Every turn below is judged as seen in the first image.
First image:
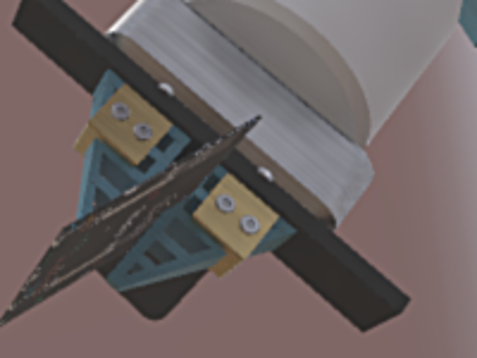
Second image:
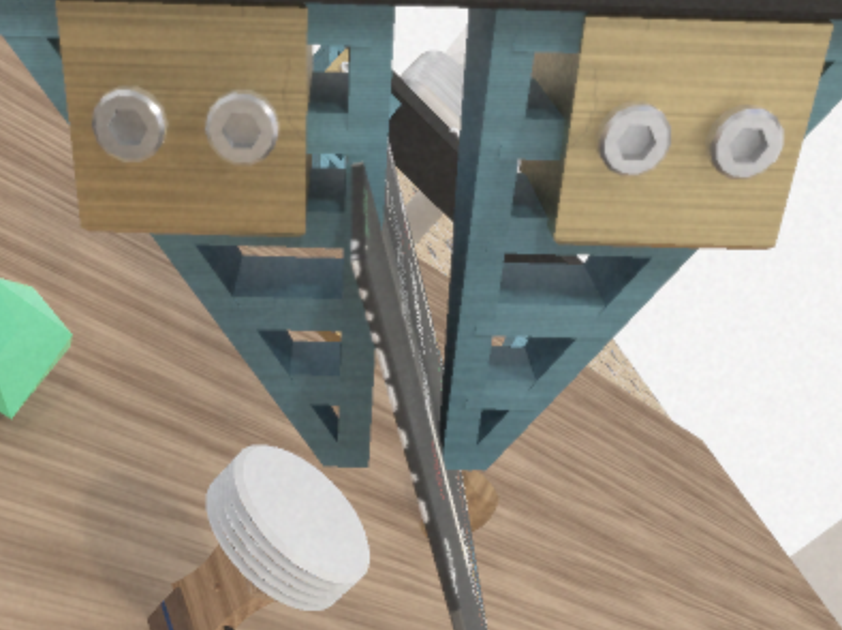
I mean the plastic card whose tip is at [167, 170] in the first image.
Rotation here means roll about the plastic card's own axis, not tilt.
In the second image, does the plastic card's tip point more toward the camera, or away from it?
Away
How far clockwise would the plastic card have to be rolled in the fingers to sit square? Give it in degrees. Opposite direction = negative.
-17
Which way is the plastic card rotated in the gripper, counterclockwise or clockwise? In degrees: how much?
Clockwise, 17°
